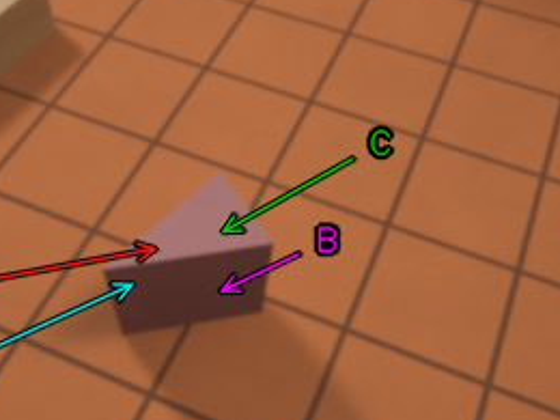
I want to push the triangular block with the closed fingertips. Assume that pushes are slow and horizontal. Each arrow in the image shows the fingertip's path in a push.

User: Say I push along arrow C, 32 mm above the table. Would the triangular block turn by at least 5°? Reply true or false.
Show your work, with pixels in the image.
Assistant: The push goes from [352, 158] to [223, 231].
In the image, it goes mostly left.
The center of mass is at [201, 265]. Projected to the push's height, it's at [200, 244].
The push's line passes through the center of mass.
Pushing left, through the center of mass, slides it with almost no turn.
Answer: false
